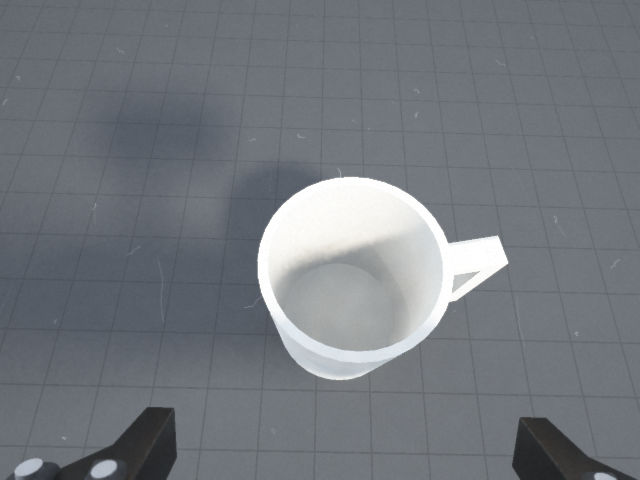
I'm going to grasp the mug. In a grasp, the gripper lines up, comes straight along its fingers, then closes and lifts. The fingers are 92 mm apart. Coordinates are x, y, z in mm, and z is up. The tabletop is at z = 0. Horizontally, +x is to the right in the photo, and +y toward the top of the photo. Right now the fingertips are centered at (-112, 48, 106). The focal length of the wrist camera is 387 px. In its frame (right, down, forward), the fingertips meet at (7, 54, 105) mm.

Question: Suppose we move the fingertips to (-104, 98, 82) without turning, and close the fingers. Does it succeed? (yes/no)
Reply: yes

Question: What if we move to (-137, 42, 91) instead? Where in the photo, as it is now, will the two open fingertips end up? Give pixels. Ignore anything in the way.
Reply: (104, 455) and (413, 463)

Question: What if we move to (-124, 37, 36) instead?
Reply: (197, 452) and (414, 458)

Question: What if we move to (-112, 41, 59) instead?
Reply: (213, 446) and (458, 453)

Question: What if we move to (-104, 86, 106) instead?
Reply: (221, 296) and (517, 305)
